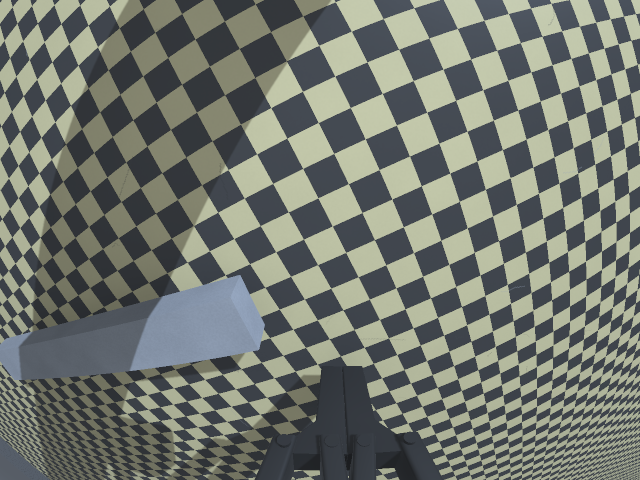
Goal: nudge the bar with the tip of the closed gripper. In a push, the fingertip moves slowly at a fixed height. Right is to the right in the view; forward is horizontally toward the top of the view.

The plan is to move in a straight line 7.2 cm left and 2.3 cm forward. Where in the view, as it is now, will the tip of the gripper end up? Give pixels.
[163, 328]

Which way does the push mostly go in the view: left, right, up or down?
left

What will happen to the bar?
It slides, and turns counterclockwise by about 10° (seen from above).
